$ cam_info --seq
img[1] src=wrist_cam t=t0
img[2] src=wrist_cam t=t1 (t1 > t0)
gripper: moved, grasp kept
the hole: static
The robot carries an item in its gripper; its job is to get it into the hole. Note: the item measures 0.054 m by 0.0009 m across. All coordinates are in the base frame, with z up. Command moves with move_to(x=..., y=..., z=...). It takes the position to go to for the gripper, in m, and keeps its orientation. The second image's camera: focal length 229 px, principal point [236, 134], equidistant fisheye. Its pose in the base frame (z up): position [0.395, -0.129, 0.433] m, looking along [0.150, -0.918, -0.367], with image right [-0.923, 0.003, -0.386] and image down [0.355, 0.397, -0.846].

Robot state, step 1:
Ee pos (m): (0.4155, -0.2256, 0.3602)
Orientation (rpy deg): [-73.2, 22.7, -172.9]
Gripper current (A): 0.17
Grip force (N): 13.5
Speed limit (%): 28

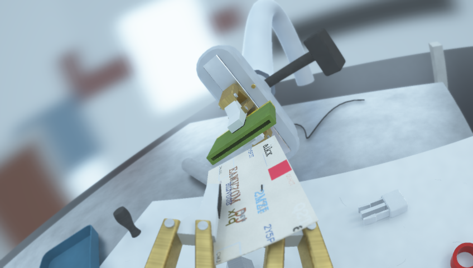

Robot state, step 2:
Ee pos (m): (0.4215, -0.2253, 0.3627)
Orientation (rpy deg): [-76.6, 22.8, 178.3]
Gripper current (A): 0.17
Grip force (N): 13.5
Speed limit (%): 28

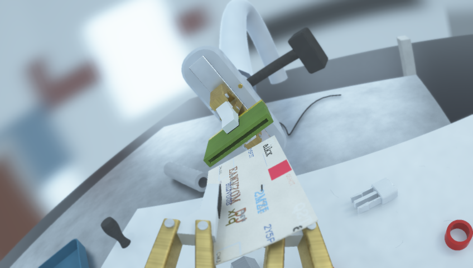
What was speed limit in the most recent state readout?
28%

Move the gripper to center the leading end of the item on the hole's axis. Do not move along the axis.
move_to(x=0.4222, y=-0.2253, z=0.3677)
